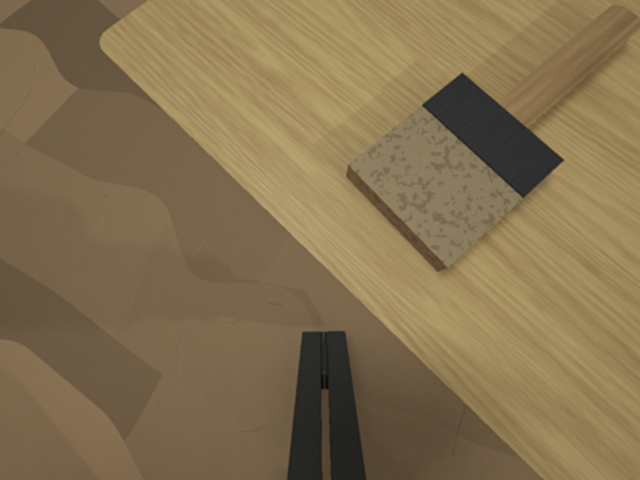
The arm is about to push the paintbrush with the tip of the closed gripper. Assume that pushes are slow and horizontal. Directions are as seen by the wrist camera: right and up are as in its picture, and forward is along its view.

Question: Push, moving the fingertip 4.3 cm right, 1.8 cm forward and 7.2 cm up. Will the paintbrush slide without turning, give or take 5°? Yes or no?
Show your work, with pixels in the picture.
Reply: The push goes from [323, 339] to [420, 164].
In the picture, it goes mostly up.
The center of mass is at [490, 134].
The push's line passes left of the center of mass.
Pushing up, left of the center of mass, turns it clockwise.
Answer: No

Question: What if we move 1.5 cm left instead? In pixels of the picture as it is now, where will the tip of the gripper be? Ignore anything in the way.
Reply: [284, 339]
